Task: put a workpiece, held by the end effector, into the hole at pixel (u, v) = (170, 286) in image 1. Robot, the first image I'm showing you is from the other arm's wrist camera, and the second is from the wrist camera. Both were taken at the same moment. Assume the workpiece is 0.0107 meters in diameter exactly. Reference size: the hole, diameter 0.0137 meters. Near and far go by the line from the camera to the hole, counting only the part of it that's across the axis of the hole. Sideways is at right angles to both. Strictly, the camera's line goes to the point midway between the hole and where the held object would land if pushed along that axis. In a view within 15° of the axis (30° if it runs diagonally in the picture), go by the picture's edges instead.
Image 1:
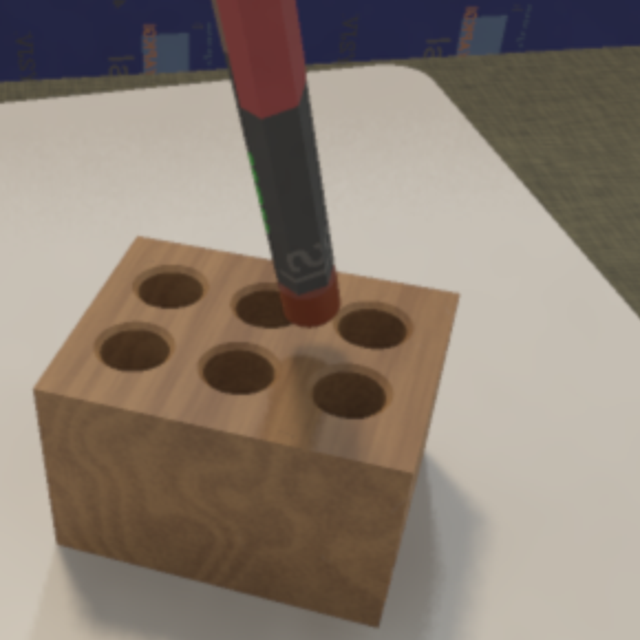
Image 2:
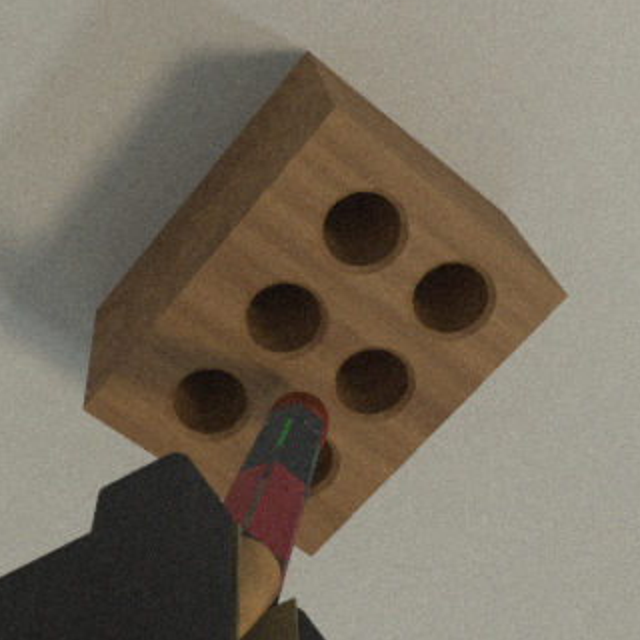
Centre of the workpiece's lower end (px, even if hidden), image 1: [312, 308]
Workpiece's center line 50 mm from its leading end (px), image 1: [272, 96]
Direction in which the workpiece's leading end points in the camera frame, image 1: [0.23, 0.44, 0.87]
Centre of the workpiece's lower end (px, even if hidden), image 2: [299, 419]
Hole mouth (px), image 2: [451, 301]
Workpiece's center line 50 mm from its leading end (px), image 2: [269, 496]
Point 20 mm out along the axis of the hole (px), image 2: [478, 350]
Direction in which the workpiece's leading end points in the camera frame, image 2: [0.13, -0.16, 0.98]
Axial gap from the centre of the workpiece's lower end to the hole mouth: 8.1 mm
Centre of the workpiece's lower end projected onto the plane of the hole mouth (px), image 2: [295, 397]
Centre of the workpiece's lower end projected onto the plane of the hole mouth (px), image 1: [309, 342]
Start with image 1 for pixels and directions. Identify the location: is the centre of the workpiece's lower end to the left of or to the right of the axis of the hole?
Right
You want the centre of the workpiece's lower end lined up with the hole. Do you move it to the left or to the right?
Left
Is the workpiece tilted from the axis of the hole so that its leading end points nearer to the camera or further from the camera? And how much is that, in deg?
Further, 17°
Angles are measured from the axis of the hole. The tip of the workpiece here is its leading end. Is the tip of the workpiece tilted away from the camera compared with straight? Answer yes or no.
yes
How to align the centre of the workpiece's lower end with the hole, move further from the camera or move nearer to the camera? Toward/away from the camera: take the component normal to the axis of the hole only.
Further
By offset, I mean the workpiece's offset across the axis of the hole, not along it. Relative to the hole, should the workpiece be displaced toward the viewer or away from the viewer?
Away from the viewer
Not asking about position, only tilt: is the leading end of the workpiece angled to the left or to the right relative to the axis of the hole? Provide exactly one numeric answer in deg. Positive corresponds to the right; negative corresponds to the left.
12
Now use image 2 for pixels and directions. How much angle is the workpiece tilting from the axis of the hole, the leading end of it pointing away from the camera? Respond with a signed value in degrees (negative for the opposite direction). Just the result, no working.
20
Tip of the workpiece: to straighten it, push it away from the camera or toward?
Toward
